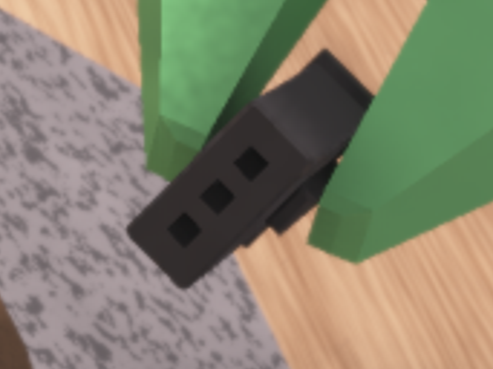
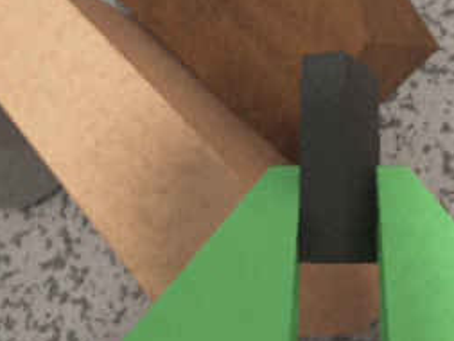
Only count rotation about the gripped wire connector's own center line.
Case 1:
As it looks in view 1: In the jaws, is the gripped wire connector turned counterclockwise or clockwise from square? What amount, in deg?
clockwise, 21.9°
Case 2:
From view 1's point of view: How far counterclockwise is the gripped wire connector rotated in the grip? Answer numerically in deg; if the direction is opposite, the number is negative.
-21.9
